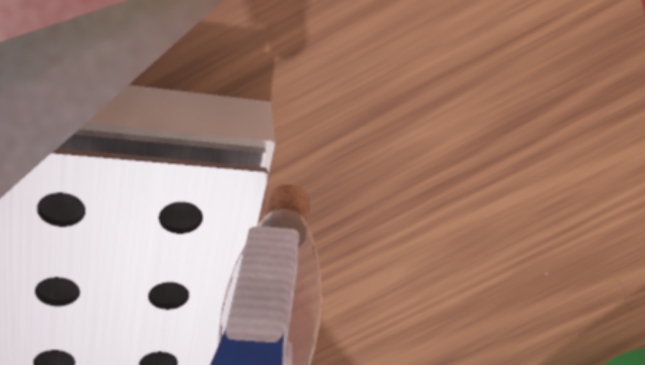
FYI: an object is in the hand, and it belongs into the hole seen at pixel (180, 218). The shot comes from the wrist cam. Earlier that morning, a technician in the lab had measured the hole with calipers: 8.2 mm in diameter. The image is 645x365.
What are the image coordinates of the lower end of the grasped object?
(288, 200)
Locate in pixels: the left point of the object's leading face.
(267, 199)
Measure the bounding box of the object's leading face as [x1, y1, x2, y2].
[267, 183, 310, 216]
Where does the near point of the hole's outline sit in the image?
(179, 201)
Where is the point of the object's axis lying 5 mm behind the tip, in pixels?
(286, 218)
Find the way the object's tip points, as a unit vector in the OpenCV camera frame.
[-0.01, -0.53, 0.85]
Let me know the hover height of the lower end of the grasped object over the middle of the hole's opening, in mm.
3
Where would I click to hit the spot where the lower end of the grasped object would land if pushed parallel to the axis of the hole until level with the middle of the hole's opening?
(287, 191)
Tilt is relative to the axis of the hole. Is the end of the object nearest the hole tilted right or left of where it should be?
right
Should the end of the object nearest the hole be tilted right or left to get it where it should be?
left
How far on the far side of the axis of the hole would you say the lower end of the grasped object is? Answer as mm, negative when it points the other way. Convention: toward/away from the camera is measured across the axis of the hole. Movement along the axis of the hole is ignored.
-5
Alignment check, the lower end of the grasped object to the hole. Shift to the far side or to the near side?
far side
